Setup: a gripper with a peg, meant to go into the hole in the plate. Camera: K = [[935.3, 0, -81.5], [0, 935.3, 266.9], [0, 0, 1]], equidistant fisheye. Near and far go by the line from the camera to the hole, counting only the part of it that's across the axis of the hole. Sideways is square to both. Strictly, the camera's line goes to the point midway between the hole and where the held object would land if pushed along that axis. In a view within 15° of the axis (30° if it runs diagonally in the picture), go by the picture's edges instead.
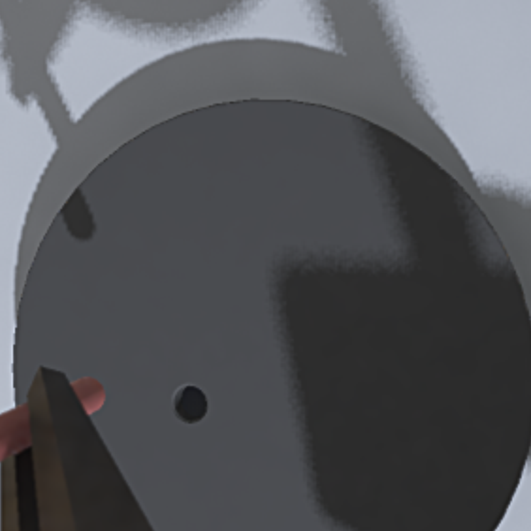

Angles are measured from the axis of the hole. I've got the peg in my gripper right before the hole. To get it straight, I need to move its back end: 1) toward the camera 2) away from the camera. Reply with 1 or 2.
2

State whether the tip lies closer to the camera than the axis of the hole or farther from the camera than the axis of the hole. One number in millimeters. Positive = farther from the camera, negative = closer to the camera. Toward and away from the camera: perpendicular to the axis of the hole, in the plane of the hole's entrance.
5.8

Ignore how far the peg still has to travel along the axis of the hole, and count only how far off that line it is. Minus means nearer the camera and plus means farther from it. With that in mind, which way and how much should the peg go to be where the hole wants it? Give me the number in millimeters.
-5.8 mm

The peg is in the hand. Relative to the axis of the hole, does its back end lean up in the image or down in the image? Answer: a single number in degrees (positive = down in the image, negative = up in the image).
3

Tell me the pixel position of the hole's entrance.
(189, 403)

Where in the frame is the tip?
(88, 394)

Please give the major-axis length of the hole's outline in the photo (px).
35

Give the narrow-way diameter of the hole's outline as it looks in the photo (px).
32

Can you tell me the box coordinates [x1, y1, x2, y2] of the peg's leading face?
[72, 376, 105, 411]

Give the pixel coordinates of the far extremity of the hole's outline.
(174, 409)

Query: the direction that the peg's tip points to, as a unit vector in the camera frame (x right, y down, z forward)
[0.55, -0.07, 0.83]

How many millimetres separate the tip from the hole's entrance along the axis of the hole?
33.0 mm

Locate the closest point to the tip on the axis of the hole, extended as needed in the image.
(129, 431)

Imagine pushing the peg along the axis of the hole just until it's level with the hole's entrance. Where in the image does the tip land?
(153, 371)
